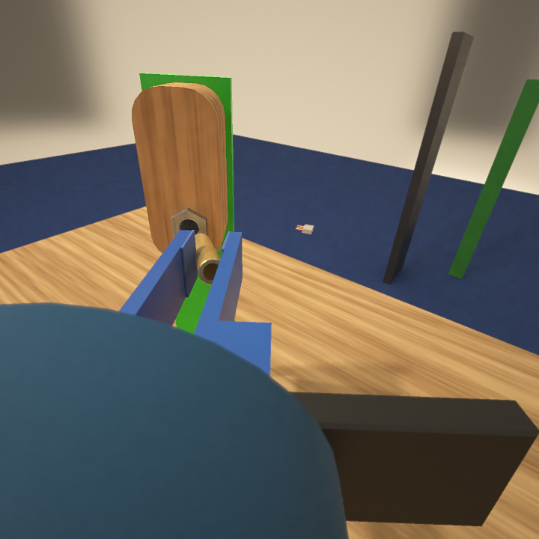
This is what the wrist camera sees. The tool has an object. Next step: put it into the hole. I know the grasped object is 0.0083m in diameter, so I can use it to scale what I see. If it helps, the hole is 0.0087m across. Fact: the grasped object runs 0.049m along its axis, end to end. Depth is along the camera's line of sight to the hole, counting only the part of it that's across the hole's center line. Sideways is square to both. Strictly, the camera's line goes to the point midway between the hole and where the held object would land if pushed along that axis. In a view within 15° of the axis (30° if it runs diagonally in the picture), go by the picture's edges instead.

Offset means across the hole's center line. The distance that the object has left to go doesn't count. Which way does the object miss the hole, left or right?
right

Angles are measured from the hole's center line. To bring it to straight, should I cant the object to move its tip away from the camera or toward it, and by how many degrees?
Tip toward the camera, 22°

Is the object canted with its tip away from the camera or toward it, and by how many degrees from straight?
Tip away from the camera, 22°

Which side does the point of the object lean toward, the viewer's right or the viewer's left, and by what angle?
The viewer's left, 6°

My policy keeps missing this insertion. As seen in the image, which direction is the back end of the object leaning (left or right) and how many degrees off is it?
Right, 6 degrees

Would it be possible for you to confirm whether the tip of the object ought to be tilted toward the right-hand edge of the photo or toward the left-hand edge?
It ought to be tilted toward the right-hand edge.
